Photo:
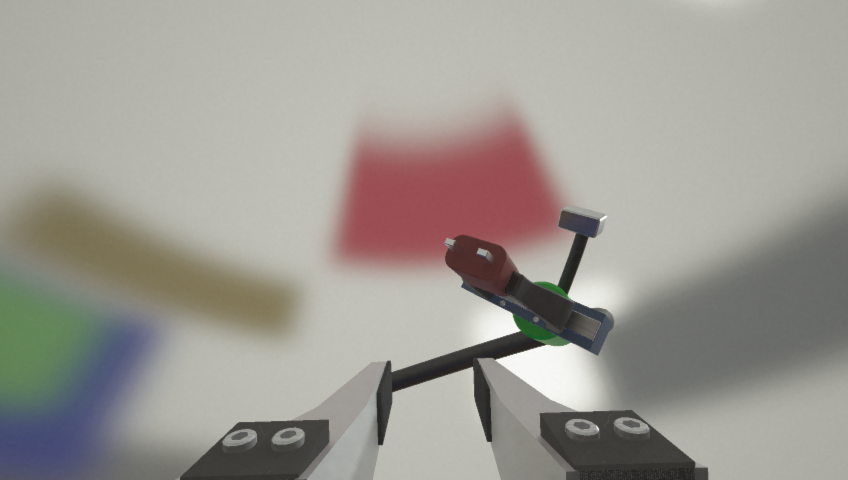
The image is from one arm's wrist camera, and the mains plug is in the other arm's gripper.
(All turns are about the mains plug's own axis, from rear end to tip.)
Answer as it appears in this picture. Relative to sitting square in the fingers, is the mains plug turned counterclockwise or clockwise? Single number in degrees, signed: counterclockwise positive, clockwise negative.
5.3
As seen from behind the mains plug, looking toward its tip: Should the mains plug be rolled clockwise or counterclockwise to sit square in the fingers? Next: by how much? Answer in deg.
5.3° counterclockwise
